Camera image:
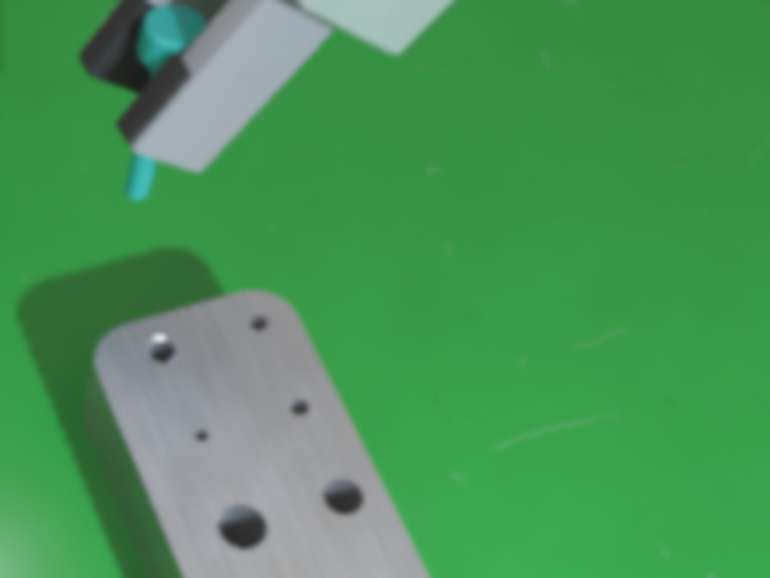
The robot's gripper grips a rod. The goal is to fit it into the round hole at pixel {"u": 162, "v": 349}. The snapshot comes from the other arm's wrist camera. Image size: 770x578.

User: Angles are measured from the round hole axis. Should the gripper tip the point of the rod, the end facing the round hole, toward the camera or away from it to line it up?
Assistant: Away from it

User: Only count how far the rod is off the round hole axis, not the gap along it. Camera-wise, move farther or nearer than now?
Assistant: Nearer

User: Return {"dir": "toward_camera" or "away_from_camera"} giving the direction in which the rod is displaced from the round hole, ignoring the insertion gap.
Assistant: {"dir": "away_from_camera"}

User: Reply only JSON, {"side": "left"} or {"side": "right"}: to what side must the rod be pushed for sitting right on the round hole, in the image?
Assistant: {"side": "right"}

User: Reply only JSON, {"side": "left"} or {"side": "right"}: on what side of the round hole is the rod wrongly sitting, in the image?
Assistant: {"side": "left"}

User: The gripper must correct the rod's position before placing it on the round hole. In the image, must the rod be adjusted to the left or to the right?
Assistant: To the right
